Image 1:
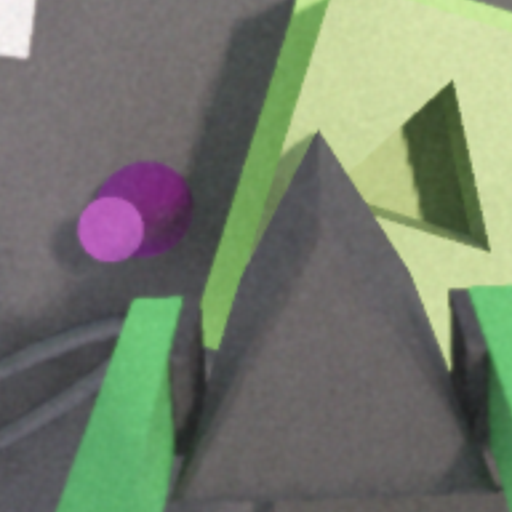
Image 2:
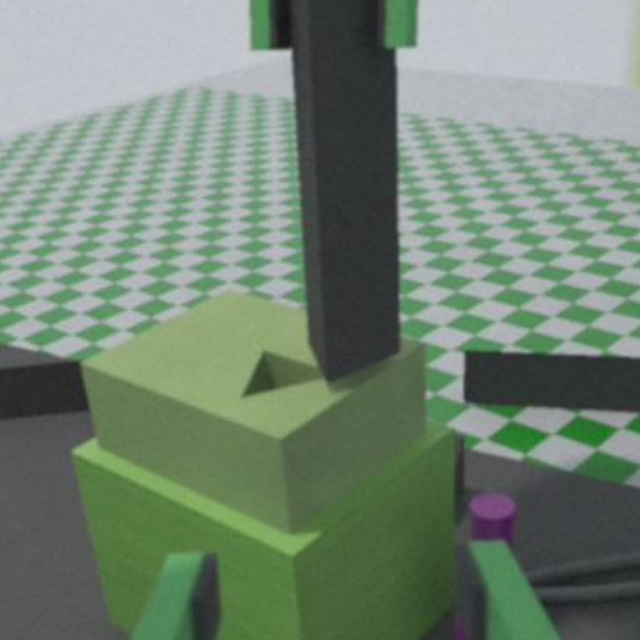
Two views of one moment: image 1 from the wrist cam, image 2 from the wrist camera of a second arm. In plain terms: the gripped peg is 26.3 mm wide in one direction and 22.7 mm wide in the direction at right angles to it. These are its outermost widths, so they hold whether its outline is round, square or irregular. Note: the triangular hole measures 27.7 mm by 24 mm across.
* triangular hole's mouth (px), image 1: x=421, y=176
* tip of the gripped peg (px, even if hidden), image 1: x=322, y=225
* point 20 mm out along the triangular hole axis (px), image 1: x=432, y=184
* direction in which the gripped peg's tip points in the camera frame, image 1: [0.04, -0.07, 1.00]
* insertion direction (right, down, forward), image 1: [0.04, -0.02, 1.00]
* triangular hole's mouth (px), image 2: x=281, y=373
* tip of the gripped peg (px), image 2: x=345, y=361
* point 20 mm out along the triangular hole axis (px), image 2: x=274, y=304
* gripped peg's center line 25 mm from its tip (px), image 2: x=341, y=271
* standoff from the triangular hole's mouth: 2 mm
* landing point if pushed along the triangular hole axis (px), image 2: x=345, y=367
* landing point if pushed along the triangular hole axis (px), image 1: x=322, y=224
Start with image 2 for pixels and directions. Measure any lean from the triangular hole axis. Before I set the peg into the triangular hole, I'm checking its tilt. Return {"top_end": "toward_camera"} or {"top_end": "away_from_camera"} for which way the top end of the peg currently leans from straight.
{"top_end": "away_from_camera"}
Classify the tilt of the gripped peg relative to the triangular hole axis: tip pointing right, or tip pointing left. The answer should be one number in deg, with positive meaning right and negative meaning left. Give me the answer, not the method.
-1
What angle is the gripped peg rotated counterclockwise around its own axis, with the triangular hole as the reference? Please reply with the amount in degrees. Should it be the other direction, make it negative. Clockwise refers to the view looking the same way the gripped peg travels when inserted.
20
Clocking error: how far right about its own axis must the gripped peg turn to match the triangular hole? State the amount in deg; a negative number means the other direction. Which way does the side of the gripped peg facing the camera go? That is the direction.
-20
